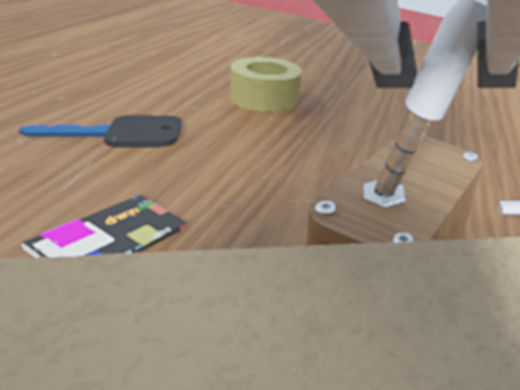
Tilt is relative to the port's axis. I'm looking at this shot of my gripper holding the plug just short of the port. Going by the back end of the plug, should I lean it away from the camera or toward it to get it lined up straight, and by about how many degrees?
Away from the camera, 3°
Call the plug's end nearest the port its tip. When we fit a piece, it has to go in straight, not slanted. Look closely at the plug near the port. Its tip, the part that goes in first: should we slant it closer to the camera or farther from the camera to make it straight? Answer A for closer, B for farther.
A
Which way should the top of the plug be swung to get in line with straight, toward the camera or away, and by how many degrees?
Away from the camera, 3°
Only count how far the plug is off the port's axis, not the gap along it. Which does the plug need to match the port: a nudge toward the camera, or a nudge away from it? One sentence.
It needs a nudge away from the camera.
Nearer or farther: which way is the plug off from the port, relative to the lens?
Nearer
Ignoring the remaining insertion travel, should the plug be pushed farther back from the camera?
Yes.
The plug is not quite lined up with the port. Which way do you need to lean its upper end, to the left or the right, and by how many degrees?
To the left, 13°
